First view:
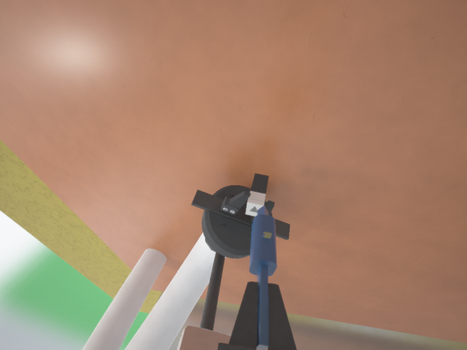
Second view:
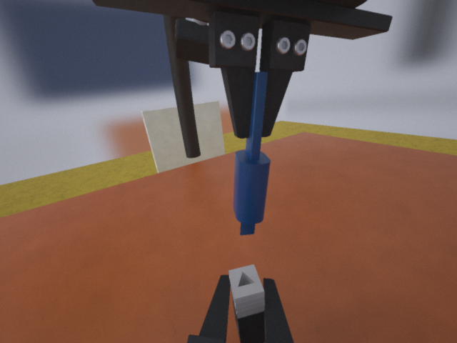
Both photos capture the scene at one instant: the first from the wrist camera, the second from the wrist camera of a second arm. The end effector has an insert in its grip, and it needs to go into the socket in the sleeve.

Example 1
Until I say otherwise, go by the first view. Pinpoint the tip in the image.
(263,208)
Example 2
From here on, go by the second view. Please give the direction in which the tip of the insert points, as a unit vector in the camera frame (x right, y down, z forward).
[-0.02, 0.91, 0.40]
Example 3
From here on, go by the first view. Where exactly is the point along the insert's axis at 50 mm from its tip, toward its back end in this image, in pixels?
(262,270)
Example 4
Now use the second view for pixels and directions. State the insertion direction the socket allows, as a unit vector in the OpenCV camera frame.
[0.10, 0.91, 0.39]
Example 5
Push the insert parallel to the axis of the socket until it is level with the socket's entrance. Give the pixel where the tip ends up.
(247,249)
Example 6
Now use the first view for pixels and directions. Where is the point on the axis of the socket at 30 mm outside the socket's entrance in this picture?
(248,237)
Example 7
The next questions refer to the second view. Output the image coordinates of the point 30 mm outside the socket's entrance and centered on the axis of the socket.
(241,236)
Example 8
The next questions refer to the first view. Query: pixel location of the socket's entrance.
(254,210)
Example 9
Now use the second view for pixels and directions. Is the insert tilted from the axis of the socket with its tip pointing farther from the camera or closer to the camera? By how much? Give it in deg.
0 degrees
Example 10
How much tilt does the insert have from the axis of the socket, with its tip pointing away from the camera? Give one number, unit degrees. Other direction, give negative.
0
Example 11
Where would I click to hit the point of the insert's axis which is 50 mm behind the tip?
(252,153)
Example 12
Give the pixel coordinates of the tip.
(246,232)
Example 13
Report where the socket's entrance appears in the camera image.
(245,280)
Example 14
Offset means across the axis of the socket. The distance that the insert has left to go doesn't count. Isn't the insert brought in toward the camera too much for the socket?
No
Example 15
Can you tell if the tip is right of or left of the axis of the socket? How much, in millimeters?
right, 2.9 mm
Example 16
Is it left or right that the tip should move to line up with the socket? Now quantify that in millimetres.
left, 2.9 mm
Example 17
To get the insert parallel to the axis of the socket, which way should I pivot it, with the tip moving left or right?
right
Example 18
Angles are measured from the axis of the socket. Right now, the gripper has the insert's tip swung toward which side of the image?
Left
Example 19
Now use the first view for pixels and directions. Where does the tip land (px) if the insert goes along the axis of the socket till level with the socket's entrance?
(265,196)
